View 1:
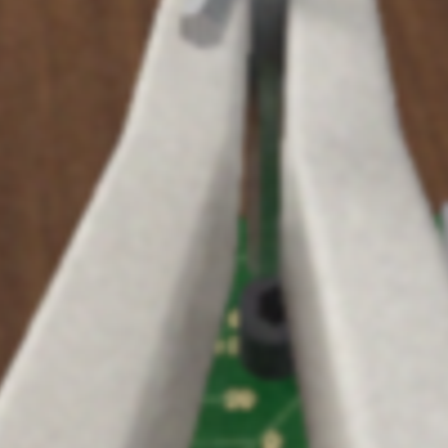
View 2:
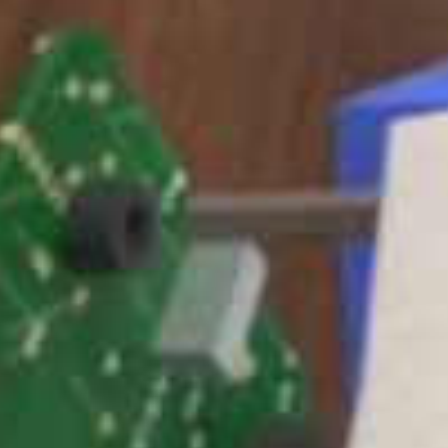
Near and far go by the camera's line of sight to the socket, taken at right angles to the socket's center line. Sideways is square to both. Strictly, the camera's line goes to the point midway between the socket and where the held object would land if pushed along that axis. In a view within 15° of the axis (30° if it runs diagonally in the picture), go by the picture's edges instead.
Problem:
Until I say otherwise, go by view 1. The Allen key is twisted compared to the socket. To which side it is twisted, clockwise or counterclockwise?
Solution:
Clockwise
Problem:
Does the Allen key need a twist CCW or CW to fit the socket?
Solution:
It needs a 16.2° twist CCW.
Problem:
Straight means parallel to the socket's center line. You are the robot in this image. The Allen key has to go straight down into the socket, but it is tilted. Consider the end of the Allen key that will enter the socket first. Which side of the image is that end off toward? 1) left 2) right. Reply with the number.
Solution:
2
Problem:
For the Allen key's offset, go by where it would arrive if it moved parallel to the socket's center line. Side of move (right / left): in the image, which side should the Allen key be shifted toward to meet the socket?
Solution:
Right
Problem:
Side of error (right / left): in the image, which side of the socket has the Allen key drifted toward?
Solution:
Left
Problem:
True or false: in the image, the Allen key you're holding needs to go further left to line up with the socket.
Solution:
False
